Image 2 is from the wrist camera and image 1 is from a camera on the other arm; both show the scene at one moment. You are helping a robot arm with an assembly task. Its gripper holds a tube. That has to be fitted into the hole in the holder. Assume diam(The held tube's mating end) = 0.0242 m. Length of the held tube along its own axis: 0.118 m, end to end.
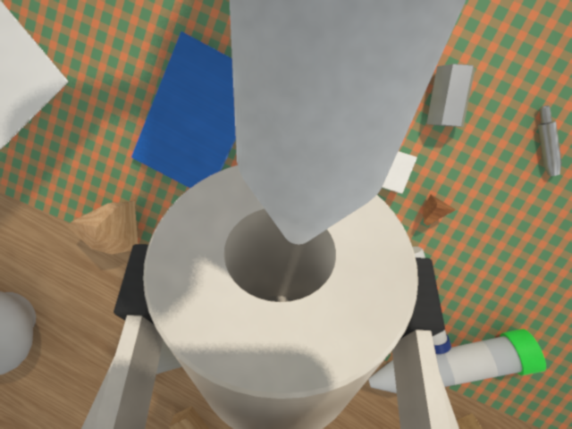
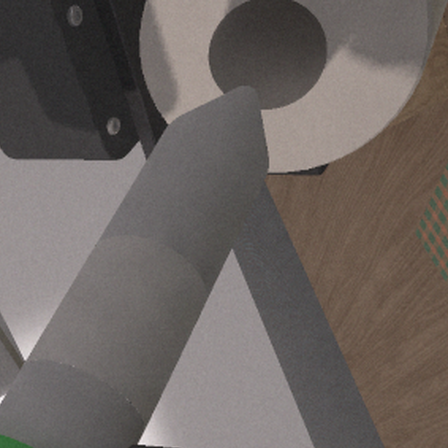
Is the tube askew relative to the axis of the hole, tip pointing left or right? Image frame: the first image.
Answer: Left
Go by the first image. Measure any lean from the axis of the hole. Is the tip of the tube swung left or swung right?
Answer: It's swung left.
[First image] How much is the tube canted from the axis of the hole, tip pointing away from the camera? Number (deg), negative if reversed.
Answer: 1
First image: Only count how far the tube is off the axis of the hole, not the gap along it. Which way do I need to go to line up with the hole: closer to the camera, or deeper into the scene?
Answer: Deeper into the scene.
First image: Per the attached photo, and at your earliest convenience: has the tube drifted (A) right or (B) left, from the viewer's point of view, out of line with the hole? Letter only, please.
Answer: A
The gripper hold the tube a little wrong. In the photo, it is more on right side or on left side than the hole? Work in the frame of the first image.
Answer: Right side
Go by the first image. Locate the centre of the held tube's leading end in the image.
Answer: x=297, y=232
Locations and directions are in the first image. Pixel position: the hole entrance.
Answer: x=280, y=249
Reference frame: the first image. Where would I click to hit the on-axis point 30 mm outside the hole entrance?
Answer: x=283, y=153
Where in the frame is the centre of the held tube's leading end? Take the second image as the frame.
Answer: x=245, y=97
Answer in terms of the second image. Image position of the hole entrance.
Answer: x=264, y=57
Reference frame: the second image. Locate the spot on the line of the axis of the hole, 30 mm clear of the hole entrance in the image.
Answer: x=222, y=132
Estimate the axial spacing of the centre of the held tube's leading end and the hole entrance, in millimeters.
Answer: 10.2
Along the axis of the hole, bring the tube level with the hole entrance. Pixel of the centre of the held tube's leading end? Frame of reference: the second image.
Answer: x=258, y=73
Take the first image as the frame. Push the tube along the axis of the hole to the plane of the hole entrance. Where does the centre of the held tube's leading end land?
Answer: x=295, y=257
